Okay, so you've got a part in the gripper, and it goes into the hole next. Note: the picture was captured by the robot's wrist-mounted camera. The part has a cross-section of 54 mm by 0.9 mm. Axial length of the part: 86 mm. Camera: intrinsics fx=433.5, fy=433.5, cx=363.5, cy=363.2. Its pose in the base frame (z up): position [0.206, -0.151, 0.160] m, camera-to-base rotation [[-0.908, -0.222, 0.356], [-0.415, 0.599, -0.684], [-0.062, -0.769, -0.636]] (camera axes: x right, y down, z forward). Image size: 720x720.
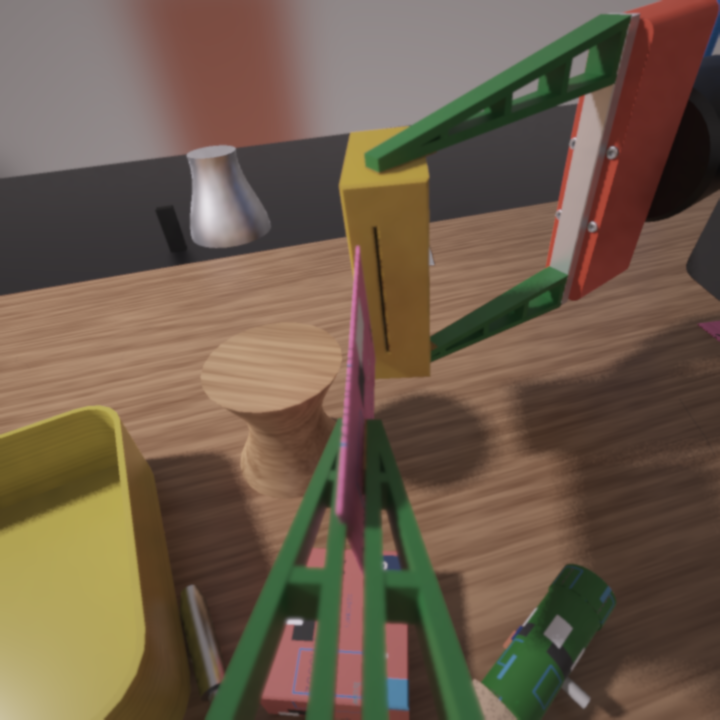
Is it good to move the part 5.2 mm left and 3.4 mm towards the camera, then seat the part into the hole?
Not yet. That move goes the wrong way. Swing the part's rear end 5 deg towards the camera, pivoting on its leading end. Move the part 5.2 mm right and 3.4 mm towards the camera. Then guide it straight in.
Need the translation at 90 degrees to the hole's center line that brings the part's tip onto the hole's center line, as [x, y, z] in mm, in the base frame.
[-5.2, -1.8, 2.9]
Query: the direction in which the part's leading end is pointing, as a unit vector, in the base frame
[0.37, -0.91, 0.18]
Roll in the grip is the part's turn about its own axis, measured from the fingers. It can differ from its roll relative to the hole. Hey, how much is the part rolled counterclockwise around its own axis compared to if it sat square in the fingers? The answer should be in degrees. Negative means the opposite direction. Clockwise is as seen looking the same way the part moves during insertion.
8
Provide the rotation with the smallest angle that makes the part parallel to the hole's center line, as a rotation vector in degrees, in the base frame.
[5, 2, 0]
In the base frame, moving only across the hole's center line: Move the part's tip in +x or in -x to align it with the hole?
-x
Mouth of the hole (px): x=381, y=297
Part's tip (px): x=367, y=308
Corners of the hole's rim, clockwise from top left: x=373, y=230, x=377, y=230, x=388, y=350, x=385, y=350
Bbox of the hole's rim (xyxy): [373, 230, 388, 350]
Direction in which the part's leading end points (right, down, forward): [0.03, -0.76, 0.64]
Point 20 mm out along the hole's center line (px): x=381, y=333
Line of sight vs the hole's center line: 36 deg
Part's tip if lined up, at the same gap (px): x=381, y=301
